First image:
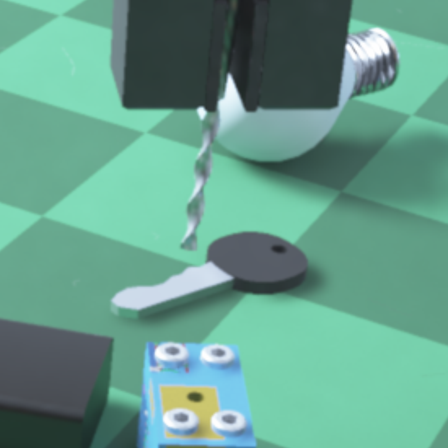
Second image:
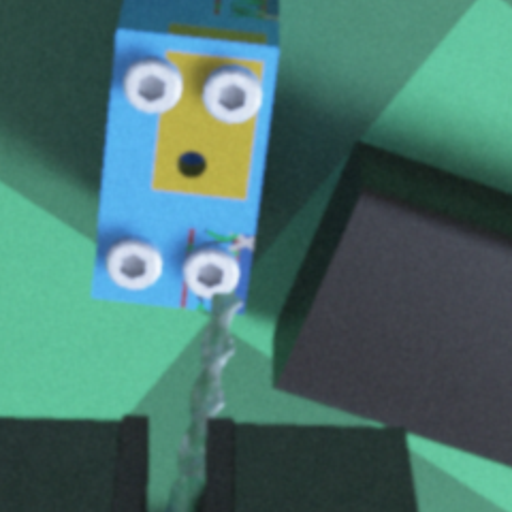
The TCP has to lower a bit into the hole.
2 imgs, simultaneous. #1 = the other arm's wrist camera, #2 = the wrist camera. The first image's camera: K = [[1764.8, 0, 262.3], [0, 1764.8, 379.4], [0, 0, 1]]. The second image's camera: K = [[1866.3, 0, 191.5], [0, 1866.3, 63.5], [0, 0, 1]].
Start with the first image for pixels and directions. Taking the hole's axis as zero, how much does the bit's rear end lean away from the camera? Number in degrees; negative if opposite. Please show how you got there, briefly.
If it were straight, the bit would be seen about 61° from end-on
It's seen about 66° from end-on
Its rear end leans 66 - 61 = 5° away from the camera, so its leading end points toward the camera
Answer: 5

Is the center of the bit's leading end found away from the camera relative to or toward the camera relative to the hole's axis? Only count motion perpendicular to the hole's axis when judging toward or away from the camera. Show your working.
The first image: leading end at (188, 248), hole at (195, 397)
The second image: leading end at (227, 298), hole at (191, 164)
Let g be the gap along the axis, d the offset away from the first image's camera, and s the offset to the right in the first image
s ≈ -4.2 mm
In the first image it looks 24.9 mm out along the axis: 0.83 g + 0.56 d = 24.9
In the second image it looks 12.0 mm out along the axis: 0.43 g + 0.89 d - 0.14 s = 12.0
Solving: g = 31.7 mm, d = -2.5 mm
Answer: toward

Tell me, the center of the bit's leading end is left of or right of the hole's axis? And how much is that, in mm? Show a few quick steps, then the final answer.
Leading end at (188, 248), hole at (195, 397)
Gap along the axis ≈ 31.8 mm
Pushed straight in, it lands at (171, 402)
Its miss has a component of 23.3 px left
Scale that way ≈ 5.54 px/mm
Offset = 23.3 / 5.54 = 4.2 mm
Answer: left, 4.2 mm
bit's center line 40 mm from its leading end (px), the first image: (228, 23)
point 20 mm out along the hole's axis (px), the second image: (182, 251)
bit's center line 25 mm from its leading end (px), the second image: (193, 469)
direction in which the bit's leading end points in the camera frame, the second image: [0.12, -0.44, 0.89]
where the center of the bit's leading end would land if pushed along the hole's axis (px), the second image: (235, 152)
